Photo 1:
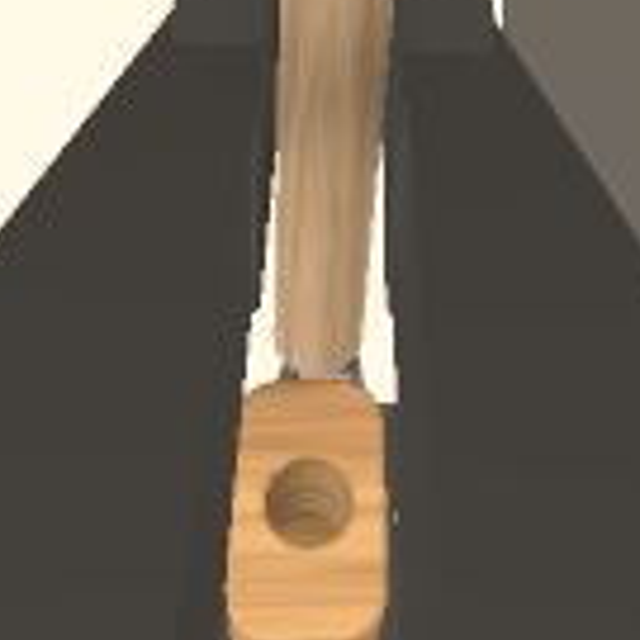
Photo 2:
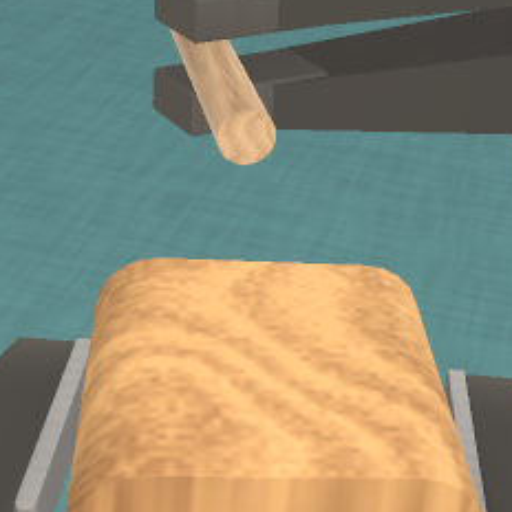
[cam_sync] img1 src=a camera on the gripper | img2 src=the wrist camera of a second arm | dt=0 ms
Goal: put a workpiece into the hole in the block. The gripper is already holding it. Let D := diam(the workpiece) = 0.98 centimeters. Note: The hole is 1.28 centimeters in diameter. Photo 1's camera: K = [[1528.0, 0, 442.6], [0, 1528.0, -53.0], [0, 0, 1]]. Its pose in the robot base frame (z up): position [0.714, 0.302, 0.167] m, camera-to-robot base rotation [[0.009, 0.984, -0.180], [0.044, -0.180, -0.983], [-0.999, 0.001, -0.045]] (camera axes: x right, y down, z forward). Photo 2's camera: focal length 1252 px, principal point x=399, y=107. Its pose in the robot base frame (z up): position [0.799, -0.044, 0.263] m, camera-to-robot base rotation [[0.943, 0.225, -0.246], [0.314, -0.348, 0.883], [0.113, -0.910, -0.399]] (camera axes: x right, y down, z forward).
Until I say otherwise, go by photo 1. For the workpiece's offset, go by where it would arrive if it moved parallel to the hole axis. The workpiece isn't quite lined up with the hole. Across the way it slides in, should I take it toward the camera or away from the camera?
away
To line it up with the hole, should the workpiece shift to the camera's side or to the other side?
the other side
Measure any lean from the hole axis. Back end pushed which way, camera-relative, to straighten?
Toward the camera.
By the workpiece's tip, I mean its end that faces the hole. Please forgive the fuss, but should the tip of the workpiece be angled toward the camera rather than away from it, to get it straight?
No
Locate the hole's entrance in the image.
x=309, y=500
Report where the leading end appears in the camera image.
x=318, y=335
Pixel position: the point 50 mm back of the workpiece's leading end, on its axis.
x=335, y=32
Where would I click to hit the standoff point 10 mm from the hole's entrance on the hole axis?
x=310, y=477
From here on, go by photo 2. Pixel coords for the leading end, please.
x=246, y=137
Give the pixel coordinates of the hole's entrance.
x=252, y=344
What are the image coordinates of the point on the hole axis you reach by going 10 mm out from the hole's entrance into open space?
x=248, y=301
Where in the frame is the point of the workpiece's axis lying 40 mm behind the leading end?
x=209, y=58
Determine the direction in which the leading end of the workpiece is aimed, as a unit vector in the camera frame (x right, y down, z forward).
[0.29, 0.36, -0.89]
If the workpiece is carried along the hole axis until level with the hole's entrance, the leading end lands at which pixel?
x=266, y=345
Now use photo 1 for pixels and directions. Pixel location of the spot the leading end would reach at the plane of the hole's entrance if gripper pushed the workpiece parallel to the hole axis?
x=310, y=512
